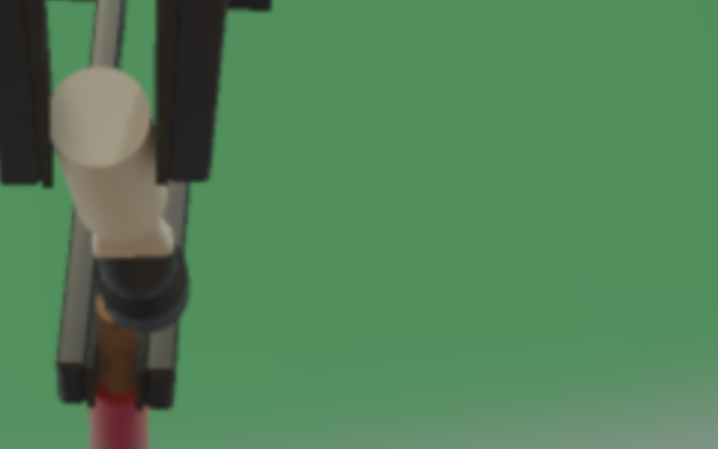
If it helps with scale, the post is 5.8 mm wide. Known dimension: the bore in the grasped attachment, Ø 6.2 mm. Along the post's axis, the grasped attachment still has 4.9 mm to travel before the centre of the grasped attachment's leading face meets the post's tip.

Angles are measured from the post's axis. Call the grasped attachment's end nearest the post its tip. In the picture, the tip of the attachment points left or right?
right
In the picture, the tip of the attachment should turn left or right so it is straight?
left
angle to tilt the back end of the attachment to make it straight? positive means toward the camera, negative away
-9°
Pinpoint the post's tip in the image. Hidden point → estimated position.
(117, 303)
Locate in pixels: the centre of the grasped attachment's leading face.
(145, 289)
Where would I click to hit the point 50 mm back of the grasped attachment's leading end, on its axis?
(118, 189)
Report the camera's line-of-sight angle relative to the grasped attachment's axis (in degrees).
13°
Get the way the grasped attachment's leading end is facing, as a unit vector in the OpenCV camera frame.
[0.07, 0.22, 0.97]
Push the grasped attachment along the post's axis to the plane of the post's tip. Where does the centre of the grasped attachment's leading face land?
(145, 302)
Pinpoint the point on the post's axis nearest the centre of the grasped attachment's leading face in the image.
(117, 289)
